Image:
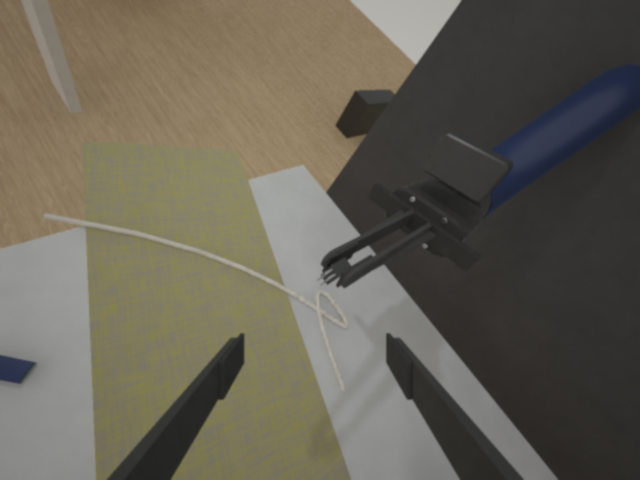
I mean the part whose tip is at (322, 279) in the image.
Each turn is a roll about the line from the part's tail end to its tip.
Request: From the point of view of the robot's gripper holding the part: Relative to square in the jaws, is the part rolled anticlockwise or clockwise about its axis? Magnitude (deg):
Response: 16° anticlockwise
